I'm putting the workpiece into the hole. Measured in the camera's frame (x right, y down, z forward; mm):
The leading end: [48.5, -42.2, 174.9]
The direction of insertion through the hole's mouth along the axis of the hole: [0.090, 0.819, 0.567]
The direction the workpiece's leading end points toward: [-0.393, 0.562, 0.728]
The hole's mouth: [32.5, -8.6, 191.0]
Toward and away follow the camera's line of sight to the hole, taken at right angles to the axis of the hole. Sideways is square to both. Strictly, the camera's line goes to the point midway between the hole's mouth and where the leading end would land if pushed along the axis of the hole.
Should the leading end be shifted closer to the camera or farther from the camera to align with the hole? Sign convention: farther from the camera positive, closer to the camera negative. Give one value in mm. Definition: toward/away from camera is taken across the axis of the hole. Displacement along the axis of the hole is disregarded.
-9.6
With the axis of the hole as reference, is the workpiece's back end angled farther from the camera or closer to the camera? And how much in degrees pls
Closer, 12°
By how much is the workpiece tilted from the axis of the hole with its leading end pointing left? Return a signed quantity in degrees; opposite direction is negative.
+31
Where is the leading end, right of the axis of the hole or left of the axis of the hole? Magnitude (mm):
Right, 17.7 mm
